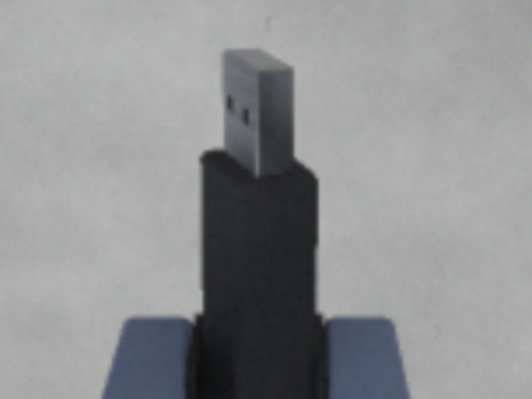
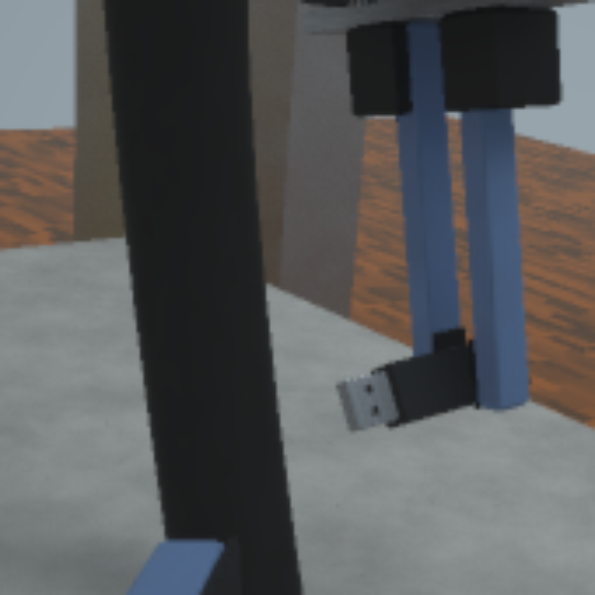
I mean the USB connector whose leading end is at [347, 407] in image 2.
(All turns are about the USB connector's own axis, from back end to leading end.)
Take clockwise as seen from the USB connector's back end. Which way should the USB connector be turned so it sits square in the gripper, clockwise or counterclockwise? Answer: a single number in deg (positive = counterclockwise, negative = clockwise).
20

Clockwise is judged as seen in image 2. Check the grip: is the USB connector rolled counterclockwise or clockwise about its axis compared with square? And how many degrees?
Counterclockwise, 20°
